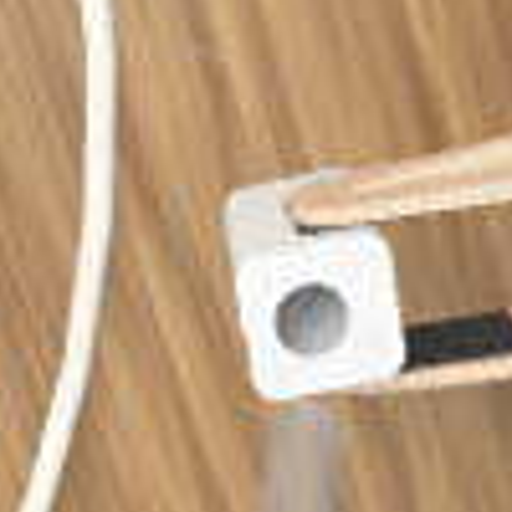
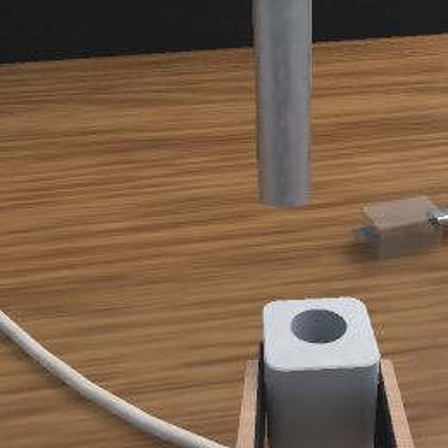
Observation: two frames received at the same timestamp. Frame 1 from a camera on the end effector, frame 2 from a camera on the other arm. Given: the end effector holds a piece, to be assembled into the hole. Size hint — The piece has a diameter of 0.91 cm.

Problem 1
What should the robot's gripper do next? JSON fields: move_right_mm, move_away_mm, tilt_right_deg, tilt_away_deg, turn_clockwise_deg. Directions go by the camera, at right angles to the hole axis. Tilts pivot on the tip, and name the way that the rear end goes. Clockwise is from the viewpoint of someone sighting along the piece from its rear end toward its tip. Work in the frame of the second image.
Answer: {"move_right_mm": 5.9, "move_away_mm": -3.3, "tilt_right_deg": 0, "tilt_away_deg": -6, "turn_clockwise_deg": 0}
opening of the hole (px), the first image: (311, 320)
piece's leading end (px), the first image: (306, 432)
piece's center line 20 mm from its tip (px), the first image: (301, 498)
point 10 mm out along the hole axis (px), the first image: (318, 345)
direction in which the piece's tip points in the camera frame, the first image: [0.10, -0.51, 0.85]
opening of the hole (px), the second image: (318, 325)
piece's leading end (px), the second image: (284, 198)
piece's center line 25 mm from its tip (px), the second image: (282, 47)
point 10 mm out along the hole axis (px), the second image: (318, 280)
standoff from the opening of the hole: 24.7 mm
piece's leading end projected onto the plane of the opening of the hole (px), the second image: (287, 315)
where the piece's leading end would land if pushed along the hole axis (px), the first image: (291, 365)
